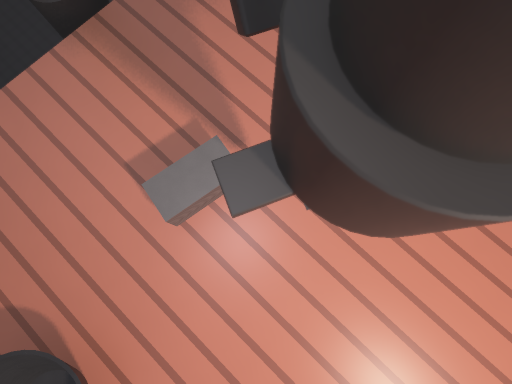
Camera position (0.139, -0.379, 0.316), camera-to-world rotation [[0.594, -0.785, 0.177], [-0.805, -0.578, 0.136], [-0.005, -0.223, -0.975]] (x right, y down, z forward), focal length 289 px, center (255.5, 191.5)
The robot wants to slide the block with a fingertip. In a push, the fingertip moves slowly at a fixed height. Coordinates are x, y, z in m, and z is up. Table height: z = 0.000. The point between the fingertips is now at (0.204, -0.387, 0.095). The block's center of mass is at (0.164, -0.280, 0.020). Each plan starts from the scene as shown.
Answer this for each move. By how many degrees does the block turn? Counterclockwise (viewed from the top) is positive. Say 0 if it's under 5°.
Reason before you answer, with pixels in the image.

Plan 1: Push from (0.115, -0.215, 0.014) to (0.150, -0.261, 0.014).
Center of mass: (196, 182)
Path: (122, 184) to (175, 183)
The line of the push goes through the center of mass.
The fingertip meets that side 55° from head-on, so it slides along it, and the force ends up right of the center of mass.
That turns it counterclockwise.
Answer: 20

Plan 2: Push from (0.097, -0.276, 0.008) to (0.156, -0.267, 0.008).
Center of mass: (196, 182)
Path: (155, 232) to (184, 183)
Looking along the push, its line passes 0.014 m left of the center of mass.
Pushing on the left turns it clockwise.
Answer: -19

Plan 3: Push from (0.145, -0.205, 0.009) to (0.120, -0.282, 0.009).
Center of mass: (196, 182)
Path: (136, 159) to (174, 217)
Looking along the push, its line passes 0.041 m right of the center of mass.
Pushing on the right turns it counterclockwise.
Answer: 45

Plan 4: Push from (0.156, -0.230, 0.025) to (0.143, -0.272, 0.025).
Center of mass: (196, 182)
Path: (154, 159) to (176, 192)
Looking along the push, its line passes 0.023 m right of the center of mass.
Pushing on the right turns it counterclockwise.
Answer: 31

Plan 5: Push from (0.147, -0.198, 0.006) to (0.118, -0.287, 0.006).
Center of mass: (196, 182)
Path: (133, 155) to (177, 222)
Looking along the push, its line passes 0.042 m right of the center of mass.
Pushing on the right turns it counterclockwise.
Answer: 50
